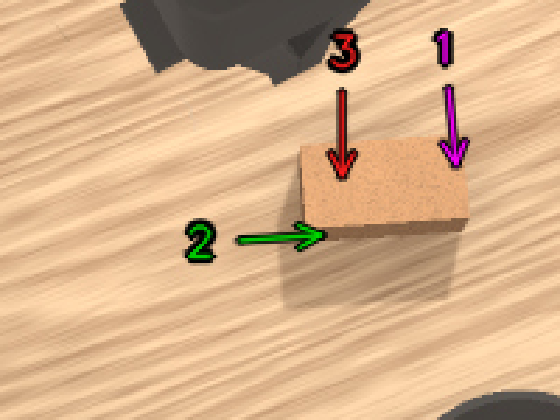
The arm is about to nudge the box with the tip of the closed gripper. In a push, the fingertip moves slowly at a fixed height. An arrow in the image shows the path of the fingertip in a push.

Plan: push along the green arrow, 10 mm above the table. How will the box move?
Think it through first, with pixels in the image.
The push goes from (239, 240) to (320, 235).
In the image, it goes mostly right.
The center of mass is at (381, 189).
The push's line passes below the center of mass.
Pushing right, below the center of mass, turns it counterclockwise.
Answer: It slides, and turns counterclockwise by about 15° (seen from above).
